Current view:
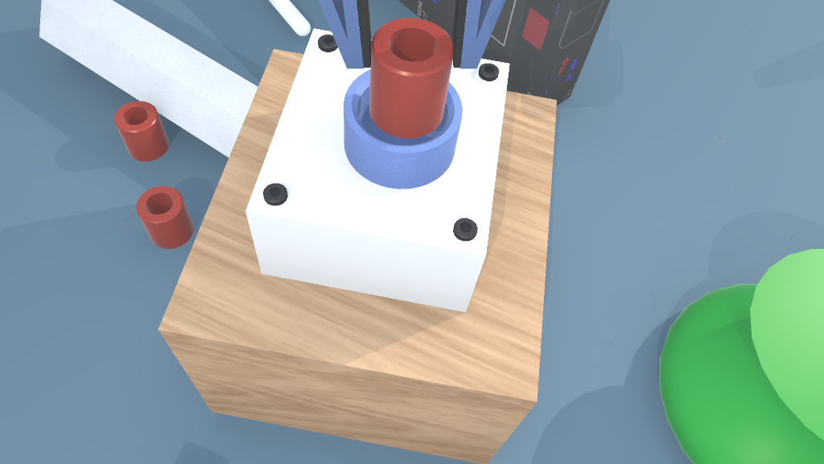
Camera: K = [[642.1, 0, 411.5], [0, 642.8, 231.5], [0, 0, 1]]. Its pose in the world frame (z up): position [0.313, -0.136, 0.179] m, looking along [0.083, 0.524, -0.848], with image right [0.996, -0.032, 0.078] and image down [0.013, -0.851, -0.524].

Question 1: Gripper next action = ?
It's lined up and straight, so slide it straight in.

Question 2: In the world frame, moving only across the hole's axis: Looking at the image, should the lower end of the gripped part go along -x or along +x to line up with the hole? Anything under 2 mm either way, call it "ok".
ok

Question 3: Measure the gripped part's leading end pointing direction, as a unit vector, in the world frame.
[0.00, 0.00, -1.00]

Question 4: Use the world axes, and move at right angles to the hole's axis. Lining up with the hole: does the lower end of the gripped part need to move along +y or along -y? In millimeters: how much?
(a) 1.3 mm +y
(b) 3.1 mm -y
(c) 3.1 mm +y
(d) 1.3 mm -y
a

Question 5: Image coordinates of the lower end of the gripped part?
(406, 109)

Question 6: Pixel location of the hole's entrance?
(403, 105)

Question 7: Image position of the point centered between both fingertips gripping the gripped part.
(411, 55)

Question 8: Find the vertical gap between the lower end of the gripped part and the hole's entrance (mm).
0.2

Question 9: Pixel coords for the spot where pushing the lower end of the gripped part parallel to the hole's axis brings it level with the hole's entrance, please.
(406, 110)

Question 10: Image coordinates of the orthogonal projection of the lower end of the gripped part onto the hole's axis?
(403, 105)
